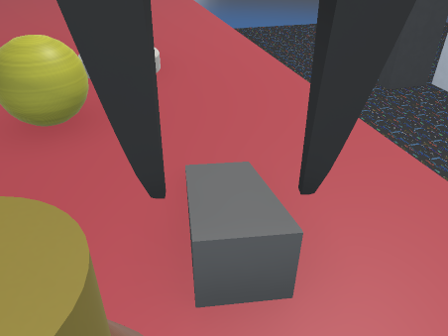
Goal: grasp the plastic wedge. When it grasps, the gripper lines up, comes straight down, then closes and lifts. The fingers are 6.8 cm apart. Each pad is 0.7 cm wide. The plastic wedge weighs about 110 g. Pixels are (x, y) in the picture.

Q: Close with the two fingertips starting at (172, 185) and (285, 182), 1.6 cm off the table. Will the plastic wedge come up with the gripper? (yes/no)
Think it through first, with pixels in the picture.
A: Way in: clear.
The fingers overlap it by 0.3 cm from their tips.
Width at the pads: 4.5 cm
Once gripped, the pads press on it head-on.
Weight: about 110 g
Center of mass: (232, 220), 3.2 cm horizontally from the middle of where it's gripped
The pads can hold that.
Answer: yes
